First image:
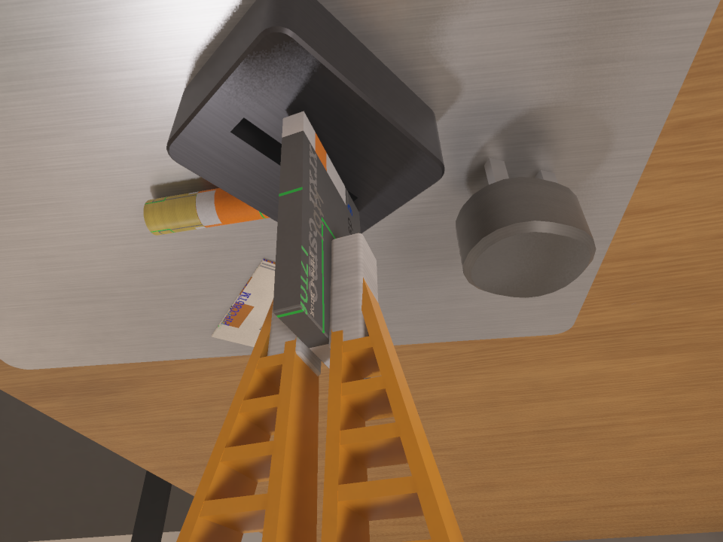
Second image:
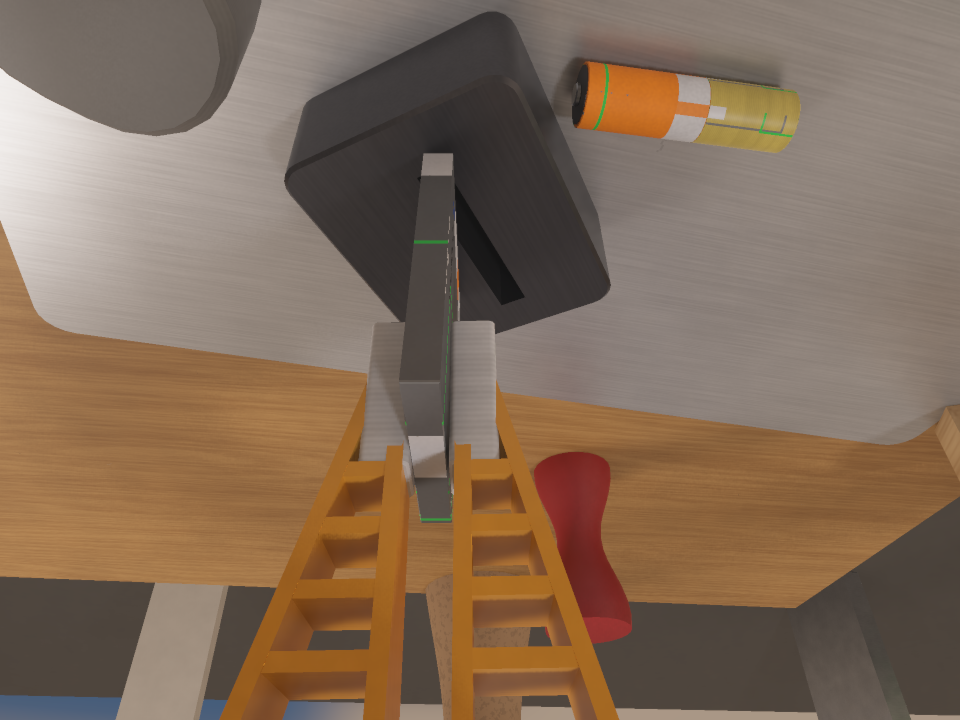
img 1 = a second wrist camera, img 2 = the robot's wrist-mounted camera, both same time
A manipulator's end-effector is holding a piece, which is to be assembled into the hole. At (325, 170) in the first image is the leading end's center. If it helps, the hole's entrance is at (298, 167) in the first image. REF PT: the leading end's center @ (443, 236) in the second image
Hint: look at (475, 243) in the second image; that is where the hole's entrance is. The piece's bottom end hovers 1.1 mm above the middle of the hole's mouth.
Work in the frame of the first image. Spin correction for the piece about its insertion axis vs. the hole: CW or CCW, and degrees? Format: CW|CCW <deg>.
CCW 25
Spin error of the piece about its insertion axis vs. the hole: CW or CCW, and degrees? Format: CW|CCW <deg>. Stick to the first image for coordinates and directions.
CW 25
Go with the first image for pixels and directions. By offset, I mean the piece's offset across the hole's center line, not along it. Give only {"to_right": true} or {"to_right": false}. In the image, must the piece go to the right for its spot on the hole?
{"to_right": false}
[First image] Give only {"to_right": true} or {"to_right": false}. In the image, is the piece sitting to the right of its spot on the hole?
{"to_right": true}
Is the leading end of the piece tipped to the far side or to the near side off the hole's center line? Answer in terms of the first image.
Near side
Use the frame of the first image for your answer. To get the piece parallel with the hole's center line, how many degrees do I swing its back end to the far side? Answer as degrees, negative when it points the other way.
-2
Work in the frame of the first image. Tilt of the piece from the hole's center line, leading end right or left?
Left
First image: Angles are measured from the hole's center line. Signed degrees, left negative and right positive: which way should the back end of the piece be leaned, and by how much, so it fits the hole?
-2°
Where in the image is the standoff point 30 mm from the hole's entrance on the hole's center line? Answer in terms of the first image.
(293, 240)
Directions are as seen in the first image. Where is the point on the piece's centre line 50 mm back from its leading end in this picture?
(327, 308)
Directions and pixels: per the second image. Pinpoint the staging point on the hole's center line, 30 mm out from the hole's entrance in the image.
(476, 337)
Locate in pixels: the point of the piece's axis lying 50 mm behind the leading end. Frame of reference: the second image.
(432, 404)
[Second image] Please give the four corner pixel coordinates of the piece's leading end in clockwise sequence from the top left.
(423, 153), (453, 152), (459, 304), (435, 304)
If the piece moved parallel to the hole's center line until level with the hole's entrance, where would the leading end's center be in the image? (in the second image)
(443, 233)
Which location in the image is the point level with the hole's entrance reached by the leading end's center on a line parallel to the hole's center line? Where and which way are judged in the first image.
(325, 167)
